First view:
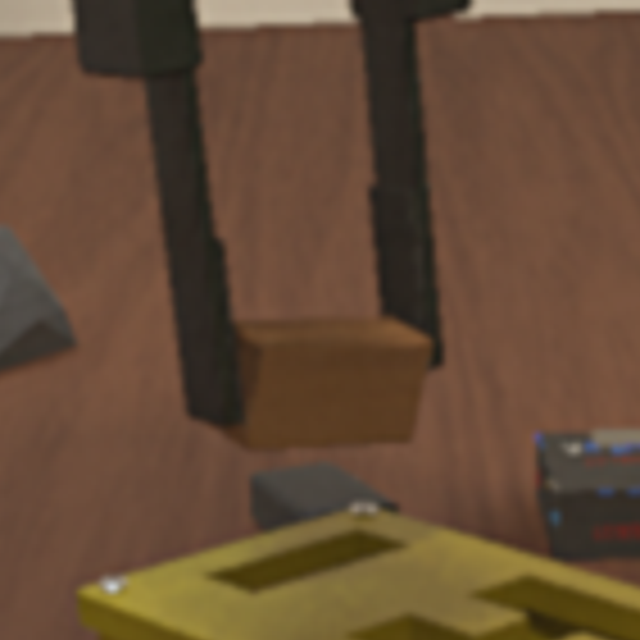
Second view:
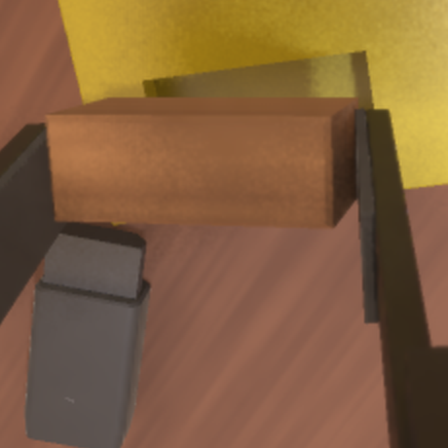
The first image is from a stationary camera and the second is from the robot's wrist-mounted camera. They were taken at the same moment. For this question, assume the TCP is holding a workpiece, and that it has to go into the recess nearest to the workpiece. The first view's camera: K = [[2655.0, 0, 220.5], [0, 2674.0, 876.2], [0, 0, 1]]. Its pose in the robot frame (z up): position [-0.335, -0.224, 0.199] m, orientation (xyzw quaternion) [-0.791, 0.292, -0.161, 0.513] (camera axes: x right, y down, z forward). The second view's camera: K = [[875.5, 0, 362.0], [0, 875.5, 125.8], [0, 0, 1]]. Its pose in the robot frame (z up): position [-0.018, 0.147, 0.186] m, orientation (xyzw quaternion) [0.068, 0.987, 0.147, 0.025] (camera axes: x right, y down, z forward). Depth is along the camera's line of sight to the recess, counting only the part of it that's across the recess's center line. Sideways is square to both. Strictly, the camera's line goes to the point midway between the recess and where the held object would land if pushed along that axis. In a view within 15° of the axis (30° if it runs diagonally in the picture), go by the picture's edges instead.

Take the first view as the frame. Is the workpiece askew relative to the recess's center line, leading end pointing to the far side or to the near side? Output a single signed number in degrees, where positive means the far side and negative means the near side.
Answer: +2
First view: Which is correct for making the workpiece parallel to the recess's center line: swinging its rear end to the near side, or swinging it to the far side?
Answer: far side
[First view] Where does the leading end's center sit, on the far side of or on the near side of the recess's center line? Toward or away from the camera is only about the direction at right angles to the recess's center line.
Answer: near side
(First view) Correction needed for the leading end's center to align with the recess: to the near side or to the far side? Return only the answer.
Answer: far side
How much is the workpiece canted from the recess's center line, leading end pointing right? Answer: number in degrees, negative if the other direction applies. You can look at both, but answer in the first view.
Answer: -11
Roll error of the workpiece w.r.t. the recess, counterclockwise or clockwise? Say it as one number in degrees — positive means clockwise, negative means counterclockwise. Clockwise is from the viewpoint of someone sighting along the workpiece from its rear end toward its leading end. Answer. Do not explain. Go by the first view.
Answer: +6
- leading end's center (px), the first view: (309, 435)
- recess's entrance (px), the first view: (307, 560)
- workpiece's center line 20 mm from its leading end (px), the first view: (326, 341)
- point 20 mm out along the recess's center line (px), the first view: (304, 468)
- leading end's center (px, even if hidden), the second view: (235, 143)
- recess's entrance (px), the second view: (260, 109)
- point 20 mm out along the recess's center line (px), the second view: (244, 140)
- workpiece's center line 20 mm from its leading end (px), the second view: (190, 168)
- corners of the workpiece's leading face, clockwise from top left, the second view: (118, 101), (354, 102), (355, 187), (123, 182)
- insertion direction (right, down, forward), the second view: [0.03, -0.29, 0.96]
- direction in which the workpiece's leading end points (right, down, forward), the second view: [0.18, -0.16, 0.97]
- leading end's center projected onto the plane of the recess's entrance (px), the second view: (258, 100)
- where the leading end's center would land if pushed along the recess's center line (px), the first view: (313, 562)
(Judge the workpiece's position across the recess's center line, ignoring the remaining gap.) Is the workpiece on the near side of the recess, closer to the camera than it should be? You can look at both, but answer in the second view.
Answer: Yes
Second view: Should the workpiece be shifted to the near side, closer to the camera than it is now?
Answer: No
